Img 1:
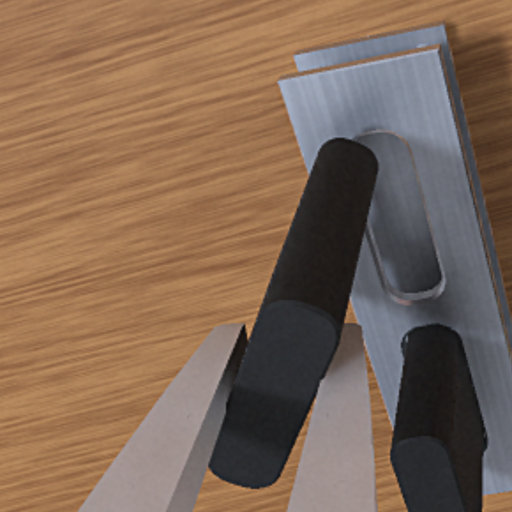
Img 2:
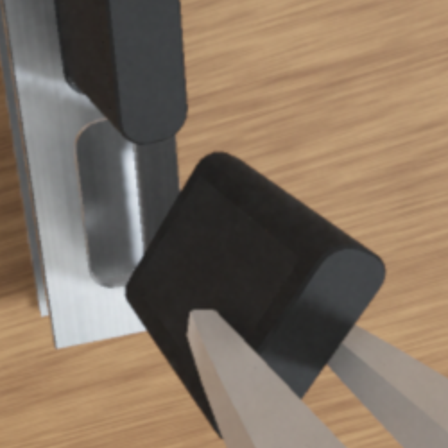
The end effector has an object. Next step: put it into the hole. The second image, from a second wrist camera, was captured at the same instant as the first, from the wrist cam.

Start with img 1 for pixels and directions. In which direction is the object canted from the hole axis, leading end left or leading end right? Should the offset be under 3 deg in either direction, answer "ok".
ok
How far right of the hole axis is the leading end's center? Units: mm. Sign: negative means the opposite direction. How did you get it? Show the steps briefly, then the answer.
Leading end at (324, 222), hole at (396, 222)
Gap along the axis ≈ 8.4 mm
Pushed straight in, it lands at (330, 205)
Its miss has a component of 68.1 px left
Scale that way ≈ 4.69 px/mm
Offset = 68.1 / 4.69 = 14.5 mm
=> -14.5
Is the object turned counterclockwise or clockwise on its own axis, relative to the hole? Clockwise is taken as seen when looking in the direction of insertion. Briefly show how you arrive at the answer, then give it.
Across its leading end, its midline runs from (298, 212) to (349, 231)
Matched to the hole, that would run from (298, 226) to (350, 217)
So it's rolled about 36° clockwise
=> Clockwise
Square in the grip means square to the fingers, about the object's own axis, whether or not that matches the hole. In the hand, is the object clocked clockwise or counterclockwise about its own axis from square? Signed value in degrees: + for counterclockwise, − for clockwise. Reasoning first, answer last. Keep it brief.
Across its leading end, its midline runs from (298, 212) to (349, 231)
Square in the fingers, that would run from (297, 222) to (351, 221)
So it's rolled about 25° clockwise
=> -25
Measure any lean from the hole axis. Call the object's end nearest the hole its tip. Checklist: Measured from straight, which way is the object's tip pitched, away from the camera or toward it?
The tip is pitched 3° toward the camera.
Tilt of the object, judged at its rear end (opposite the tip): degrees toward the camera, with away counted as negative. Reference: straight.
-3°
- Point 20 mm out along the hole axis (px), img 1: (387, 265)
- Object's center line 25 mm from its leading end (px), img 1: (305, 286)
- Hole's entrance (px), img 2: (113, 206)
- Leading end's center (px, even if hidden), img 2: (183, 234)
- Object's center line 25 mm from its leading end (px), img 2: (223, 276)
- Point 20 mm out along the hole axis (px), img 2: (137, 239)
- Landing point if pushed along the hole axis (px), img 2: (171, 220)
